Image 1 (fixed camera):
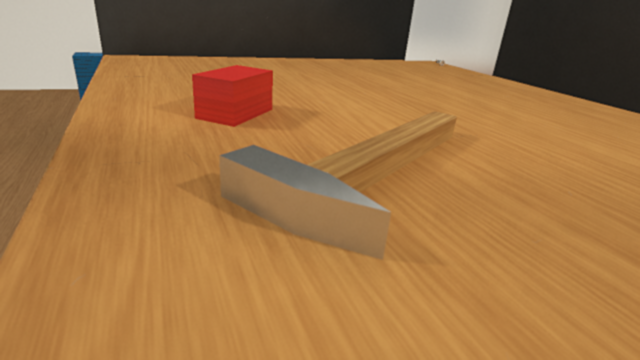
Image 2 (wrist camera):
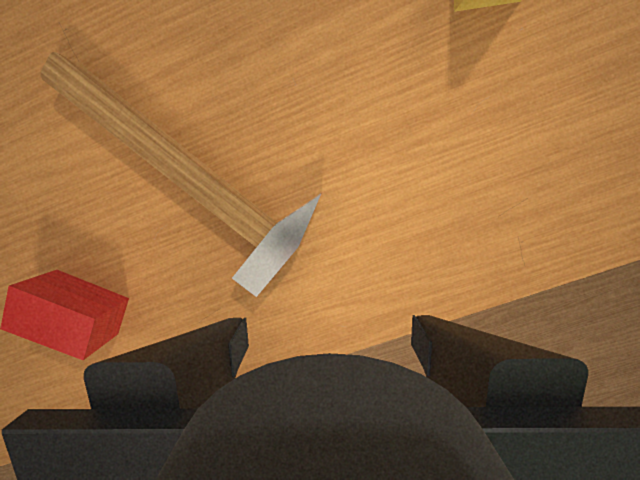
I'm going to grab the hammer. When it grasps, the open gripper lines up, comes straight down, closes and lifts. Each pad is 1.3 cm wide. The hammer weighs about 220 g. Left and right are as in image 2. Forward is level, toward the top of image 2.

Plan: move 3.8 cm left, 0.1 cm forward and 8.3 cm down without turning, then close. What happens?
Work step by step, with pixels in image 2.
Open fingertips: [227, 263] and [319, 262]
Their height above the table: 0.8 cm
Way in: clear.
The fingers overlap it by 1.2 cm from their tips.
Width at the pads: 3.6 cm
Once gripped, the pads press on it head-on.
Weight: about 220 g
Center of mass: [264, 237], 1.8 cm horizontally from the middle of where it's gripped
The pads can hold that.
Answer: It's held firmly, and lifts cleanly.
